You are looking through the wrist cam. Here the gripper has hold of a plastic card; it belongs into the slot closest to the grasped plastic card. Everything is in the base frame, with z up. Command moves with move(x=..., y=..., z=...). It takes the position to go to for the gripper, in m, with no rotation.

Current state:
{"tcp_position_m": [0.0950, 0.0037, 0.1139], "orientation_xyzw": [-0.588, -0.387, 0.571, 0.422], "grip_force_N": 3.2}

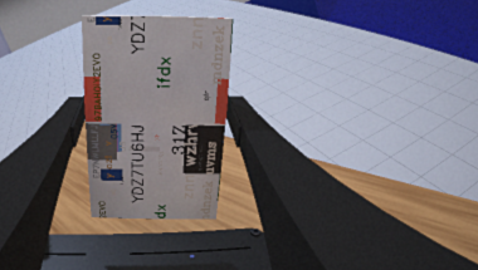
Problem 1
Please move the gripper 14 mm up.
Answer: move(x=0.0950, y=0.0037, z=0.1279)
